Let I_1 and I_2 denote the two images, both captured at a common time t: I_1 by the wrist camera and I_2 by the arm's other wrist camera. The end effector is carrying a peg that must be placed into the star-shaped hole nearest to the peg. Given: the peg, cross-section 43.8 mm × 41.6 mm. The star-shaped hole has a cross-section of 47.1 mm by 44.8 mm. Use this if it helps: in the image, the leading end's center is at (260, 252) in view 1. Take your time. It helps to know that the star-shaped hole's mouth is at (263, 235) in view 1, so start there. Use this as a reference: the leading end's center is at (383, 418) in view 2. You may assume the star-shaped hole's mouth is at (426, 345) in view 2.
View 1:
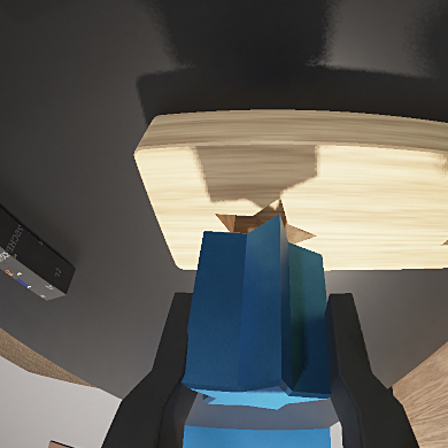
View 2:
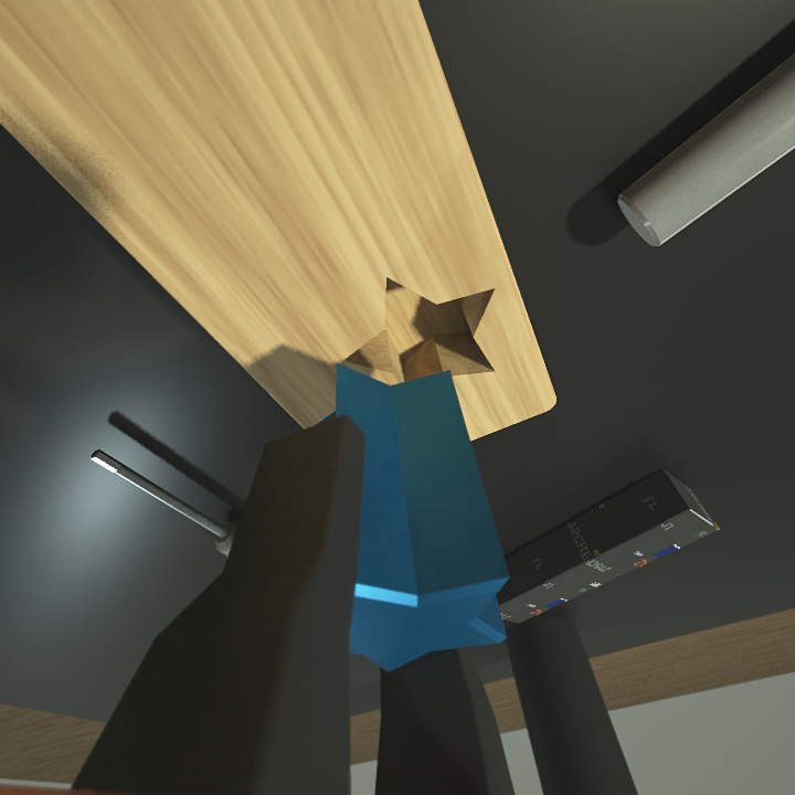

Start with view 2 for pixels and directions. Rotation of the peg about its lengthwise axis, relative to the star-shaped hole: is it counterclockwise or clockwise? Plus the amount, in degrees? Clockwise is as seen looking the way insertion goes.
0°

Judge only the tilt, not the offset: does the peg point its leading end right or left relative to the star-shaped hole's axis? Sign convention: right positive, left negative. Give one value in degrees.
0

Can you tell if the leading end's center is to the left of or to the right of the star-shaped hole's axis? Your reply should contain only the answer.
left

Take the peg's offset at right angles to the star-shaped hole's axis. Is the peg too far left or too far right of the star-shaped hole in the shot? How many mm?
Left, 15.1 mm

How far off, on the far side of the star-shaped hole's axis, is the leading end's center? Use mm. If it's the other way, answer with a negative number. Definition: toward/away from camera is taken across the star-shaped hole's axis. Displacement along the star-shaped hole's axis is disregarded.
5.2

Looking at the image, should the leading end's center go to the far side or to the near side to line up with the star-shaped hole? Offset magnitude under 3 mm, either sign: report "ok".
near side

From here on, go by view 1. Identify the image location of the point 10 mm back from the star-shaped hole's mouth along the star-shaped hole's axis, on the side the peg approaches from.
(262, 253)

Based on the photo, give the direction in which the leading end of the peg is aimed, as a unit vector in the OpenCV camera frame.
[0.00, -0.78, 0.63]

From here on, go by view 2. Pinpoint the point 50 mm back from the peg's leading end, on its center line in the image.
(402, 614)

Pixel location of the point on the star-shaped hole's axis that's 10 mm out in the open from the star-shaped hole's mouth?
(431, 367)

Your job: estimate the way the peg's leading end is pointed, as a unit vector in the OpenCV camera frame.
[-0.09, -0.68, 0.73]

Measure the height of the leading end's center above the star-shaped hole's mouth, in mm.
21.2 mm

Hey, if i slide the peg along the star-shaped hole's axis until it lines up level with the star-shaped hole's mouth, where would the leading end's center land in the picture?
(377, 368)

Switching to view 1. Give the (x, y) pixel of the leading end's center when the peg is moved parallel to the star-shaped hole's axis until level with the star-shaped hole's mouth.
(261, 211)
